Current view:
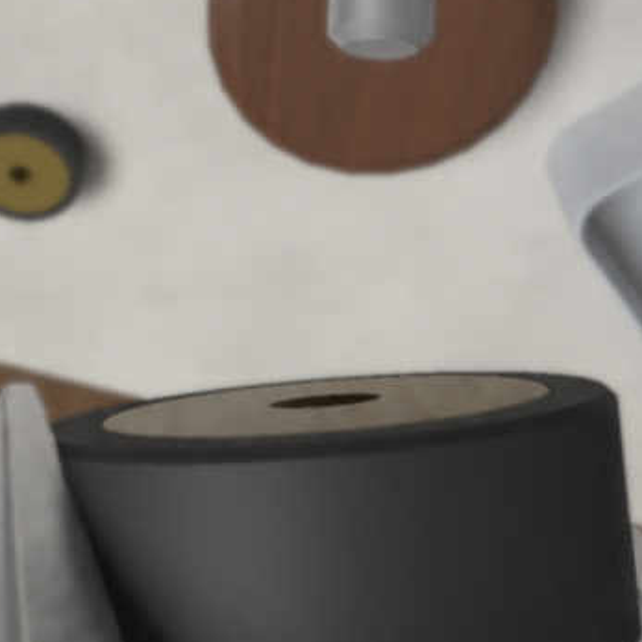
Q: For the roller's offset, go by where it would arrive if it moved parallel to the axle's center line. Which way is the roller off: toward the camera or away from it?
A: Toward the camera, 1.4 mm.
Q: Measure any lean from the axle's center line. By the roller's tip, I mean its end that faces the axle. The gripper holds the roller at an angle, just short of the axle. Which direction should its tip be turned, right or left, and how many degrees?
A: Right, 7 degrees
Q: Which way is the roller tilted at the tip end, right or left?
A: Left
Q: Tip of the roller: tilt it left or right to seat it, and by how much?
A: Right by 7°
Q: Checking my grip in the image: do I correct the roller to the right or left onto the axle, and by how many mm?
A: Right, 3.2 mm
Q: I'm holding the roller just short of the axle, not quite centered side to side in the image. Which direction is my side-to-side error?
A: Leftward.
